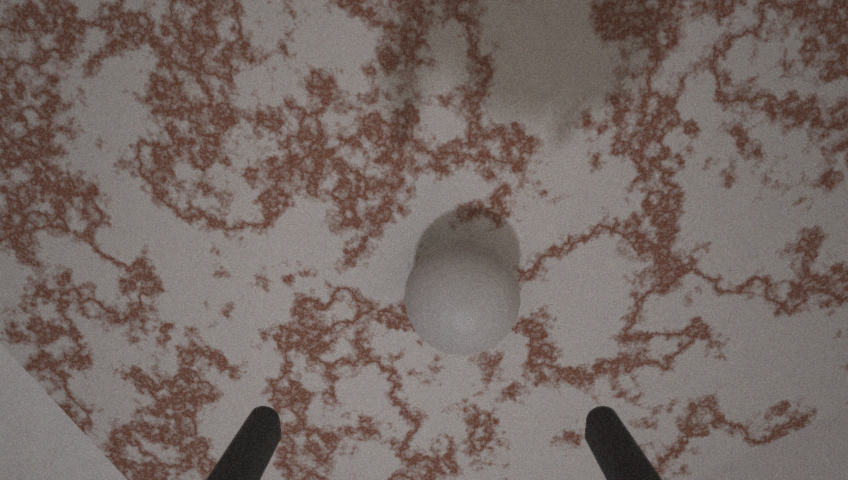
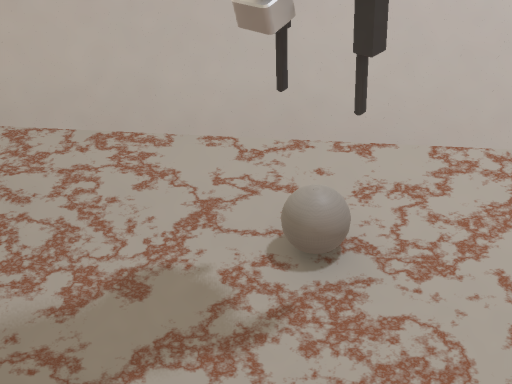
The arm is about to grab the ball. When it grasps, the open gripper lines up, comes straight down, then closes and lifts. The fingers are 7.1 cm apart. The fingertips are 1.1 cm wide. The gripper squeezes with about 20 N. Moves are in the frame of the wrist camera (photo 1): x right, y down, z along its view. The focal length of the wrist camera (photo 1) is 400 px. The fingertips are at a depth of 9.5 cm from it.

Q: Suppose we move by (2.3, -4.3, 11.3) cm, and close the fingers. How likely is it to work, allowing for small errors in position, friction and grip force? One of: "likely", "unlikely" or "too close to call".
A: unlikely
